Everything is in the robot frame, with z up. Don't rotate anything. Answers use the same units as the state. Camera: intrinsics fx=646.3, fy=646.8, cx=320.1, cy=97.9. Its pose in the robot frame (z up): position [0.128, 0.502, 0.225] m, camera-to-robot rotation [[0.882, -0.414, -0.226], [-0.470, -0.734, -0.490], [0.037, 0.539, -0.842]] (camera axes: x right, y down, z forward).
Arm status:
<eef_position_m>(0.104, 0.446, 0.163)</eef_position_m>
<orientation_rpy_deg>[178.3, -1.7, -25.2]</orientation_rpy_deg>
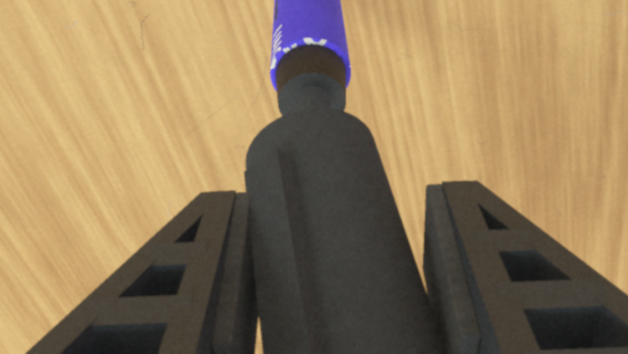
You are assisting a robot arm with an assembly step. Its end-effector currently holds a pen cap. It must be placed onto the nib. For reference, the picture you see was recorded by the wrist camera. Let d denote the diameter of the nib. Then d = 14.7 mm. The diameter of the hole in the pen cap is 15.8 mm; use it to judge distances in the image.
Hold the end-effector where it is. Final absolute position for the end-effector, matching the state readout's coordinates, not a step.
(0.104, 0.446, 0.163)

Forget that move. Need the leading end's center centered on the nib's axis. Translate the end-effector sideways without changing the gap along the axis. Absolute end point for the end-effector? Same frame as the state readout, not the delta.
(0.101, 0.438, 0.163)
